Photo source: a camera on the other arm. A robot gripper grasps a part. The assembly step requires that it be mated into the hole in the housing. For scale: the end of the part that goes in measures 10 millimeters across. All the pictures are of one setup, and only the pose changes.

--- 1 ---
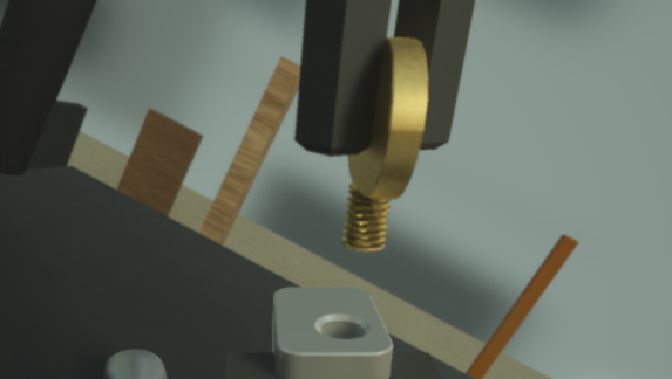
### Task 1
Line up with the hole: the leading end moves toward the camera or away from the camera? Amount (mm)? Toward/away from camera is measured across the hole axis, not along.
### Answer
5.4 mm toward
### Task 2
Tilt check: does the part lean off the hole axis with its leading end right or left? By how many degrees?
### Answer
3.3° left
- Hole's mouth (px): (342, 326)
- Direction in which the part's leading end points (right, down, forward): [-0.06, 0.92, 0.38]

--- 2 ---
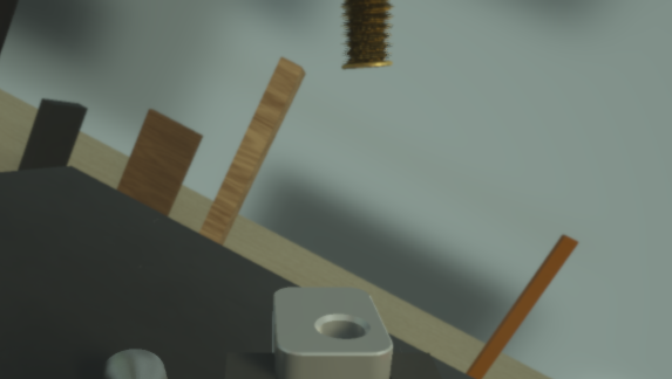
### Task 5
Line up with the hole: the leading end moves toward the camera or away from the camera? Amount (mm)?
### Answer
3.5 mm away
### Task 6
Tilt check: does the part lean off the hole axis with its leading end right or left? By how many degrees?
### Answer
4.3° right
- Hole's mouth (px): (342, 326)
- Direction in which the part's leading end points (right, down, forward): [0.08, 0.92, 0.38]

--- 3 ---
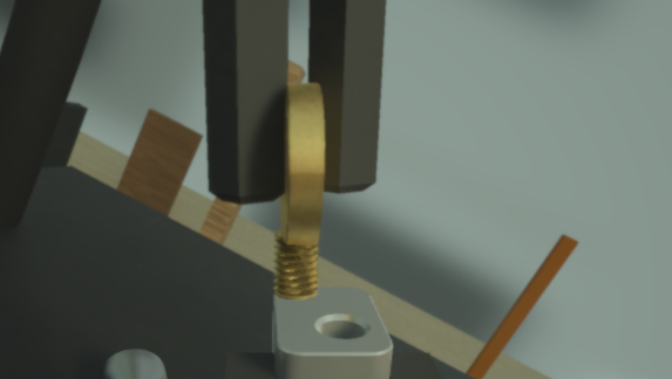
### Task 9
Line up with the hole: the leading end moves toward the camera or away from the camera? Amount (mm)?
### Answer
5.1 mm away
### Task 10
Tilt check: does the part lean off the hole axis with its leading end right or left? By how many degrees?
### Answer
1.0° right
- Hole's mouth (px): (342, 326)
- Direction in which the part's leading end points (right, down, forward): [0.00, 0.96, 0.29]

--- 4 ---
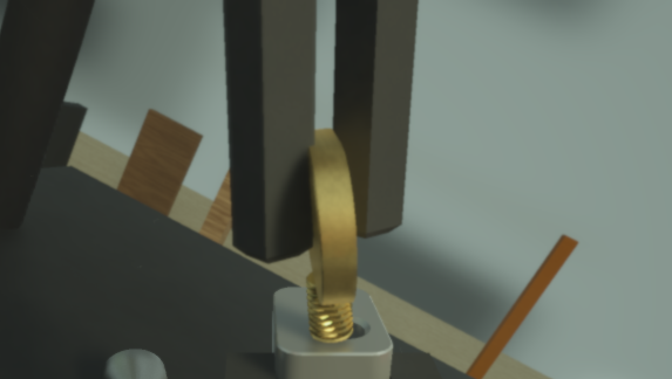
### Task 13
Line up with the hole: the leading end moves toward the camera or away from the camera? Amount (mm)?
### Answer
5.8 mm away
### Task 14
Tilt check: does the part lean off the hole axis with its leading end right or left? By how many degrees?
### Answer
5.4° right
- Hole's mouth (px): (342, 326)
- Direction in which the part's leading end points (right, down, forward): [0.11, 0.89, 0.45]

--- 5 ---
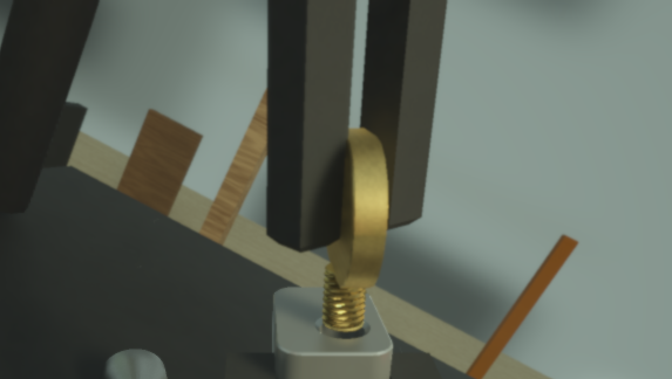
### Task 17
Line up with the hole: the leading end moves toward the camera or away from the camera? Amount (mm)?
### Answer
0.0 mm
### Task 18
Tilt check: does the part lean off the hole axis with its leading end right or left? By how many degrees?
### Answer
0.0°
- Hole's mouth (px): (342, 326)
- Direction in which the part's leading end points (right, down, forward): [0.00, 0.92, 0.38]

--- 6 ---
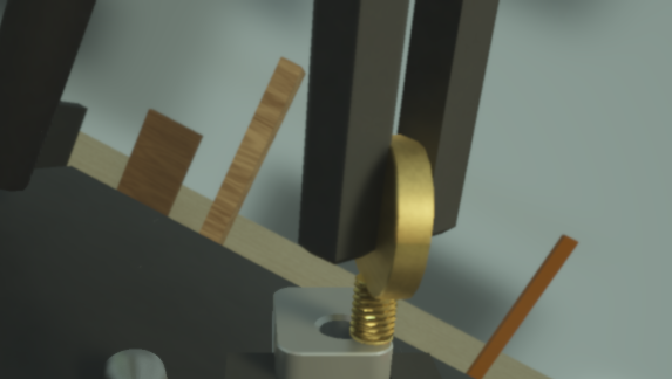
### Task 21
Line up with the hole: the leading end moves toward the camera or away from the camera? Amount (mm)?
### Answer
4.5 mm away
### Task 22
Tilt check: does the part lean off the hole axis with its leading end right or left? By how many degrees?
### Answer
1.3° left
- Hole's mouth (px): (342, 326)
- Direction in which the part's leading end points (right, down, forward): [-0.03, 0.93, 0.36]

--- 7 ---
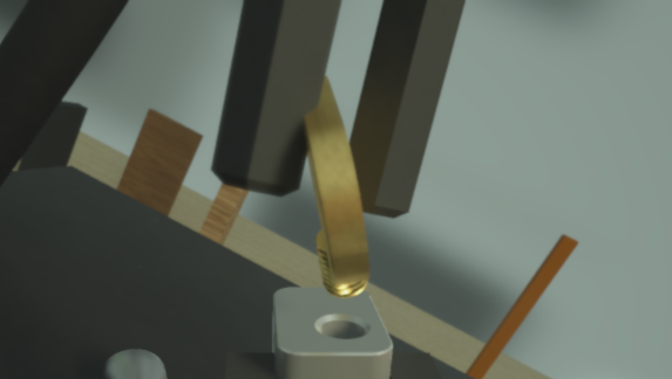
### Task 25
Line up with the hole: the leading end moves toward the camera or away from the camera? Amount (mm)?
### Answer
2.1 mm away
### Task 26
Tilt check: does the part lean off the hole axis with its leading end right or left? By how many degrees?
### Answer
8.7° right
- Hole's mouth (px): (342, 326)
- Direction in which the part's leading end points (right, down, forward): [0.22, 0.69, 0.69]
